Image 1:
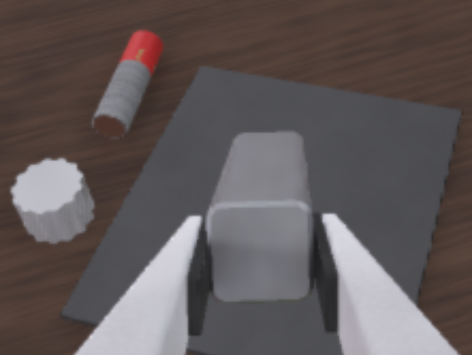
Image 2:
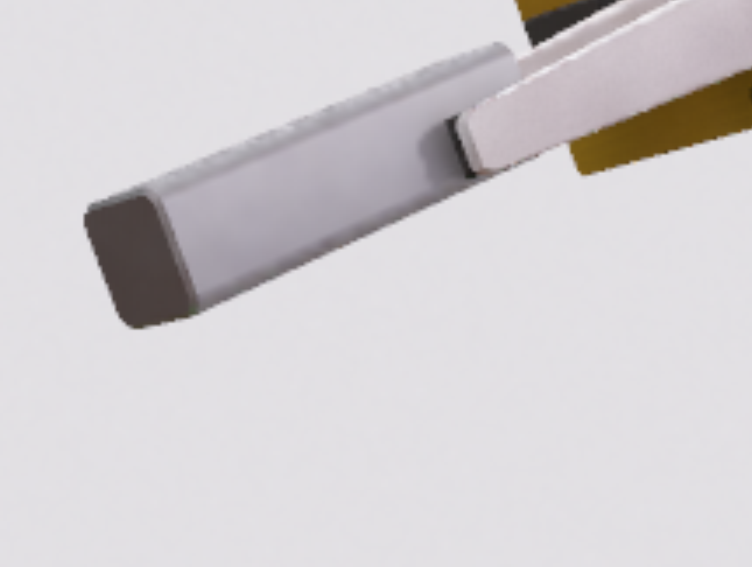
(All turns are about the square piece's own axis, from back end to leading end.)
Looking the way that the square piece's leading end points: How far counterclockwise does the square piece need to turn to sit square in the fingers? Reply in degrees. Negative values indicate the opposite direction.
-1.0
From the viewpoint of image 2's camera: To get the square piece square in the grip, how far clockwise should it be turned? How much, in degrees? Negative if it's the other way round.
-1.0
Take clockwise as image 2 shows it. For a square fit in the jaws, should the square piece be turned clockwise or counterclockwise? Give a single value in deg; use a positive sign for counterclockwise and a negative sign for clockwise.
1.0
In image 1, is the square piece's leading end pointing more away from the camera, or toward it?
away
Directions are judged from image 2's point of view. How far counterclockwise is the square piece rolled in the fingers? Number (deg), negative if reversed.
-1.0
